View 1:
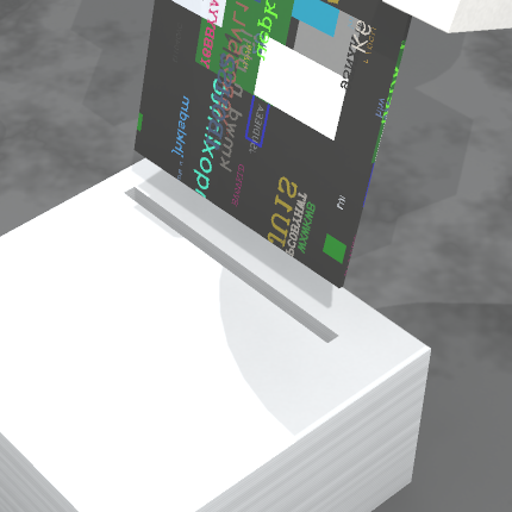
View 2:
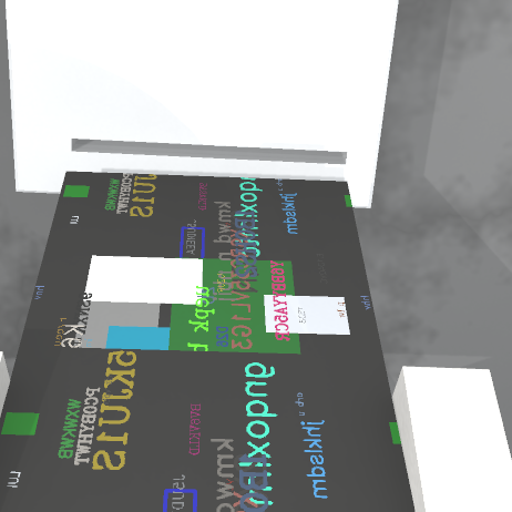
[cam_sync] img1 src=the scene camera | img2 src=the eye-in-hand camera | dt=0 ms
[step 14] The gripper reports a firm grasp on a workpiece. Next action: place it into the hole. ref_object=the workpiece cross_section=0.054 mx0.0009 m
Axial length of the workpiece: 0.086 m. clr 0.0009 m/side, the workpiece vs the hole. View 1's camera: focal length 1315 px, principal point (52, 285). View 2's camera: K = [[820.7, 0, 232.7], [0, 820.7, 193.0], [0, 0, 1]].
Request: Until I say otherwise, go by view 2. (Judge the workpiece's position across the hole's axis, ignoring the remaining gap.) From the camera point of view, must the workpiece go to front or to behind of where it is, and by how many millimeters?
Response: To front, 2 mm

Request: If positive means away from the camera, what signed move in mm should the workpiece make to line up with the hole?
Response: -2 mm

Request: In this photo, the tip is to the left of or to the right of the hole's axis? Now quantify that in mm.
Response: 0 mm

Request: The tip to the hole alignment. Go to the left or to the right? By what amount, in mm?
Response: 0 mm

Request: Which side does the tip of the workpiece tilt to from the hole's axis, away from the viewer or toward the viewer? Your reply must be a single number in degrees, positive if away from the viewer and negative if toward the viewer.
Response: -13

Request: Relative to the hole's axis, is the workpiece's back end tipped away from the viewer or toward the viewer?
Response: Away

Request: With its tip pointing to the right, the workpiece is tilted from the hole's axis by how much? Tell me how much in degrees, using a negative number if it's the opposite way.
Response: -1

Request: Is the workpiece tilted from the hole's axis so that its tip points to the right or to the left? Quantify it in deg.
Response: 1° left

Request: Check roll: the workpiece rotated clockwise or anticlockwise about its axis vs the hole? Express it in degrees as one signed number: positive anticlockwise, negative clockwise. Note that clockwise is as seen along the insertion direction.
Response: 0

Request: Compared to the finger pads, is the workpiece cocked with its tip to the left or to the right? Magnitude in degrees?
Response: 1° left

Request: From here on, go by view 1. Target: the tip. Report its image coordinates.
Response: (230, 214)

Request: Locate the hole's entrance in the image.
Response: (223, 259)

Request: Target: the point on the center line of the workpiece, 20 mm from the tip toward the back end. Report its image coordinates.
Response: (249, 115)

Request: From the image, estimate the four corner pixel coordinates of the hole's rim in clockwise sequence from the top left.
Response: (123, 192), (134, 186), (339, 335), (327, 343)

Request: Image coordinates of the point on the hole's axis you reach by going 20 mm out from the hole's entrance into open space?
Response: (223, 174)

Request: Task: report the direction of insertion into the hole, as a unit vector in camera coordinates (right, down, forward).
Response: [0.09, 0.73, 0.68]

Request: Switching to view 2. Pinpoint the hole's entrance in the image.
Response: (209, 151)

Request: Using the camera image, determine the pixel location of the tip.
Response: (207, 177)

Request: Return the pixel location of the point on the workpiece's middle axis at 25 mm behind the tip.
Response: (205, 264)

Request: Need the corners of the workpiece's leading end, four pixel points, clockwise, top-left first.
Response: (73, 170), (340, 180), (339, 184), (73, 174)

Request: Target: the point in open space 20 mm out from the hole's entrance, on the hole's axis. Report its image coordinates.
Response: (207, 190)

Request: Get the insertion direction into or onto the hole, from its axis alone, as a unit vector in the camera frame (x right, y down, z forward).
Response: [-0.01, -0.40, 0.92]

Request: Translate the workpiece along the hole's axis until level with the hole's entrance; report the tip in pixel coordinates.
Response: (208, 158)

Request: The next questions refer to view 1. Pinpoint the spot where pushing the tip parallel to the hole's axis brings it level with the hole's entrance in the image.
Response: (230, 256)

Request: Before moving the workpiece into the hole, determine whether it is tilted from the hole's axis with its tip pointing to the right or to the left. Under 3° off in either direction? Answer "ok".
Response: Left

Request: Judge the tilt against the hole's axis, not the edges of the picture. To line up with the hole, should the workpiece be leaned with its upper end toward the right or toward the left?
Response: Its upper end should be leaned toward the left.

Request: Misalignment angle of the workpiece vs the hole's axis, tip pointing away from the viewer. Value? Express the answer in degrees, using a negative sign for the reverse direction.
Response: -9

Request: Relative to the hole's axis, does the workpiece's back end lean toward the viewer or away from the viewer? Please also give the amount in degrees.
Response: 9° away
